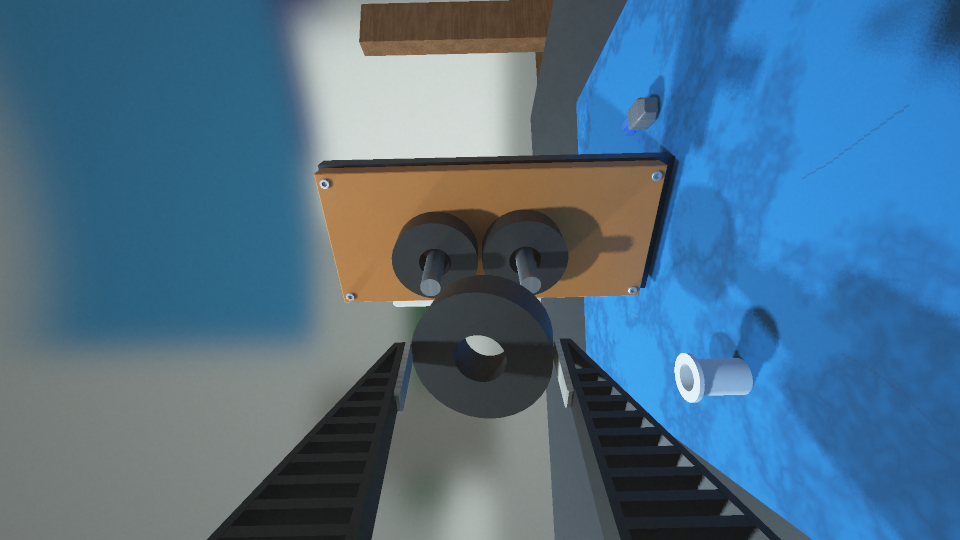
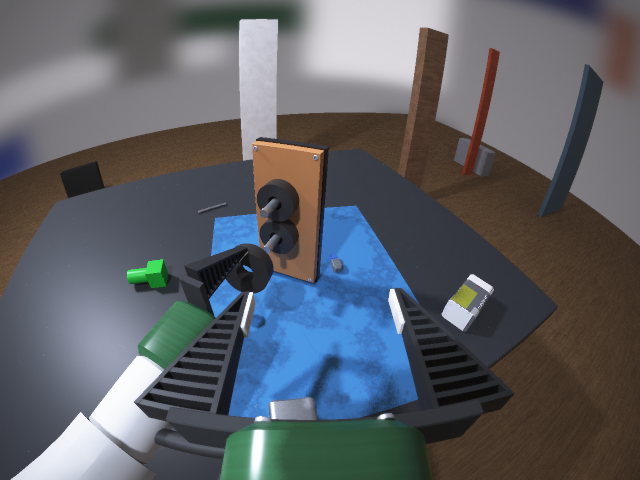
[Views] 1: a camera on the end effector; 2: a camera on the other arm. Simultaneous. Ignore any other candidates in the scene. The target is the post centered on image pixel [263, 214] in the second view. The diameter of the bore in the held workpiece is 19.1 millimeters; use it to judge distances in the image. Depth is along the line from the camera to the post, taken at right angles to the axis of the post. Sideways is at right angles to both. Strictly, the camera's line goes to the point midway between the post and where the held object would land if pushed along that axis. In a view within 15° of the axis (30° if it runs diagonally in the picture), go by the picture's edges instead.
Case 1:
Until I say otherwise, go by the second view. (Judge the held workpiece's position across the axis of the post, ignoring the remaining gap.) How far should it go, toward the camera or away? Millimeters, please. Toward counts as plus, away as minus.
+16.5 mm

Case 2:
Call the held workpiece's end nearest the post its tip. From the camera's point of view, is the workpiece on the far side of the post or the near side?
The far side

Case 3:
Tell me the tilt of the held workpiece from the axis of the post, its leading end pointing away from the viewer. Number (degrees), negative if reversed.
15

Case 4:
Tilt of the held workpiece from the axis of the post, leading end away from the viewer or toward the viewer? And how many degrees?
15° away

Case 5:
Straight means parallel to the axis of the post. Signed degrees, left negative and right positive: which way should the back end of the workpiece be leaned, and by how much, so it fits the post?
-3°

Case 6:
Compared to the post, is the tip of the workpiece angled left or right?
Left.

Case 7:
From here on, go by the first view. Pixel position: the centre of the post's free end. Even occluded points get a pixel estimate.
(430, 287)

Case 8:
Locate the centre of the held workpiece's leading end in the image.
(487, 334)

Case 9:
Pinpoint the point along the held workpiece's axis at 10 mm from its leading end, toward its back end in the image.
(483, 347)

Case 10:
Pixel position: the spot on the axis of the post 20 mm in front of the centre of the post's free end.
(426, 309)

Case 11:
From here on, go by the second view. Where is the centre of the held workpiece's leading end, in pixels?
(250, 264)

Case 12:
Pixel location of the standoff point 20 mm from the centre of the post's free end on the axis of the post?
(254, 223)

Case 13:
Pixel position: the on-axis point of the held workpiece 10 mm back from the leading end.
(247, 269)

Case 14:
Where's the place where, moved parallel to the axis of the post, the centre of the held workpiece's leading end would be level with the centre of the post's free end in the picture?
(273, 237)

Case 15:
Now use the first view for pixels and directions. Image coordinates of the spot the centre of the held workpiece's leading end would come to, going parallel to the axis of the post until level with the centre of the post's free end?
(485, 267)

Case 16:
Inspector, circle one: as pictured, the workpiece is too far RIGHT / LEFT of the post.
Right

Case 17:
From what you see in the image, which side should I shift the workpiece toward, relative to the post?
The left
